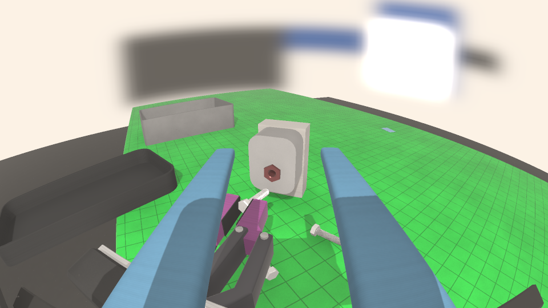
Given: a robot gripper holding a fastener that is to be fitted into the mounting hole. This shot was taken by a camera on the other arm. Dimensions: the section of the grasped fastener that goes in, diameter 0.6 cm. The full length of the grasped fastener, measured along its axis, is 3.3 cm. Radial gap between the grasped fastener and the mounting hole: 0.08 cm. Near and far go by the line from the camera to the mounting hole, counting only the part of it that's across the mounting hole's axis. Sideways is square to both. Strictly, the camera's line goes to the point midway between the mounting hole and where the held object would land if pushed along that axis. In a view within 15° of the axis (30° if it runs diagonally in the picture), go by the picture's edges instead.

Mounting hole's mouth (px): (271, 173)
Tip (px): (266, 191)
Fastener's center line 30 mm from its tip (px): (245, 206)
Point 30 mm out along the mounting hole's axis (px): (258, 190)
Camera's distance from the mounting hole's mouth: 21.4 cm
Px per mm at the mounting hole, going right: 1.1
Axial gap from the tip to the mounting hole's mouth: 29 mm
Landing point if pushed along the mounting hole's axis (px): (278, 175)
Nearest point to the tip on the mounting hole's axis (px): (259, 189)

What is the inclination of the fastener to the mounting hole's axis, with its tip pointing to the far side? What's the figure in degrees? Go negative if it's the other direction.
4

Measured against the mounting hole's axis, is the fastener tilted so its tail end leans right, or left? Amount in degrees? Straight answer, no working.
Left, 11 degrees

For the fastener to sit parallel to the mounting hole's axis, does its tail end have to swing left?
No
